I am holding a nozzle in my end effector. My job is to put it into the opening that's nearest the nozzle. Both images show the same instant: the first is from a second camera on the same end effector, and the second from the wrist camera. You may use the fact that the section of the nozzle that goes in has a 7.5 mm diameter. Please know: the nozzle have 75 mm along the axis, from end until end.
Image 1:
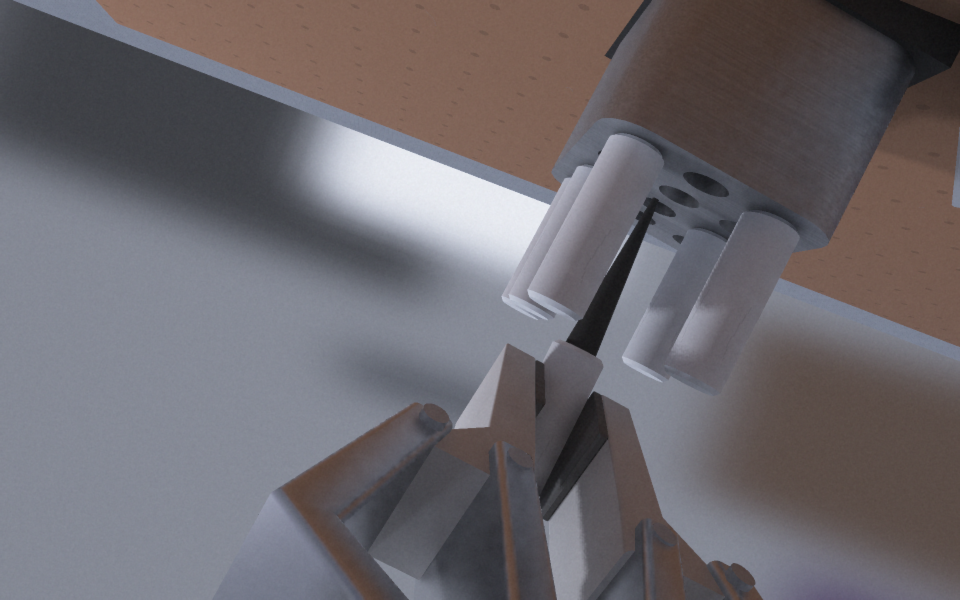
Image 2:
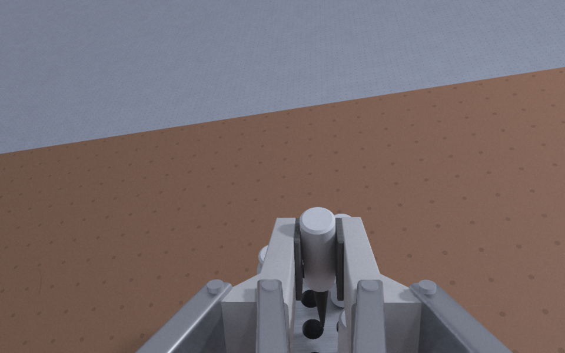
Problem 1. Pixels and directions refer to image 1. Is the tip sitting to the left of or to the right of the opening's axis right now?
Left
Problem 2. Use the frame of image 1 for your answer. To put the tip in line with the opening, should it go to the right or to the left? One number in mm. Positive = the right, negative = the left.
4.4
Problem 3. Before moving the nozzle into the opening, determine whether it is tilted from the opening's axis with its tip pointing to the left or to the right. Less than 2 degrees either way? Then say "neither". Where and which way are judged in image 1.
neither
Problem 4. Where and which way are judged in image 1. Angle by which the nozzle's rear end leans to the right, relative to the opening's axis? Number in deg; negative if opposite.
1.2
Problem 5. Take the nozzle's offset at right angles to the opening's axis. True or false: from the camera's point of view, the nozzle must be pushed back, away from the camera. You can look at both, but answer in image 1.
True
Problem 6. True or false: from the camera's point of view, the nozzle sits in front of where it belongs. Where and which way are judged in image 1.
True
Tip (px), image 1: (655, 199)
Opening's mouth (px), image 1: (679, 196)
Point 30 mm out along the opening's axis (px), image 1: (617, 314)
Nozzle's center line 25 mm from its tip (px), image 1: (606, 298)
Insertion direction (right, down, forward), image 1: [0.47, -0.88, 0.07]
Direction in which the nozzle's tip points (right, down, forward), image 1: [0.46, -0.89, 0.07]
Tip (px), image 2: (322, 326)
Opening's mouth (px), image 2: (312, 329)
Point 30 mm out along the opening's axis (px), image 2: (311, 293)
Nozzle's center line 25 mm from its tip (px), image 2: (321, 296)
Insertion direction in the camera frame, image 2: [0.07, 0.73, 0.68]
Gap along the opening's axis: 3.2 mm
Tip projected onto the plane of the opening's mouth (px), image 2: (322, 329)
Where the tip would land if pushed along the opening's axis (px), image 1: (662, 186)
